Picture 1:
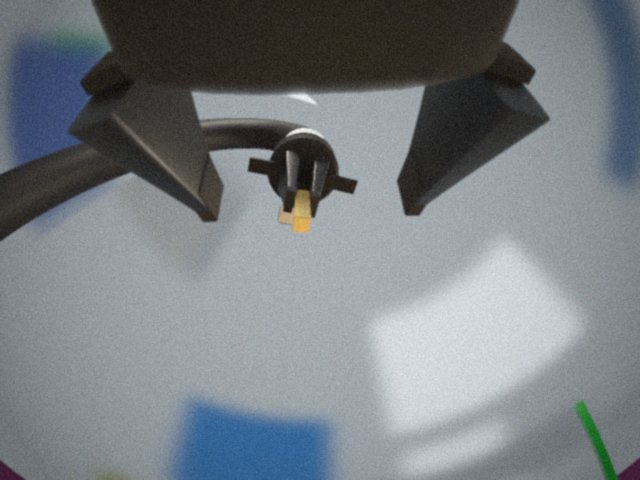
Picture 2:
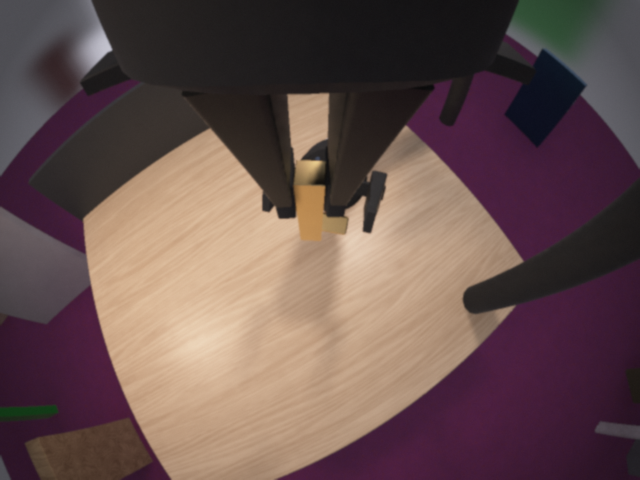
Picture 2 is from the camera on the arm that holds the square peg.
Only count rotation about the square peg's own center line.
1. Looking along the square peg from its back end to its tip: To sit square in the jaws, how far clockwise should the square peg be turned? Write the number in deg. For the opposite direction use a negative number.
-5

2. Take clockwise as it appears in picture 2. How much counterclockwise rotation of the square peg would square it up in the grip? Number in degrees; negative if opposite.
5

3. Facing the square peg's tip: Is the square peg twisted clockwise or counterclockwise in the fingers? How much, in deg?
Counterclockwise, 5 degrees
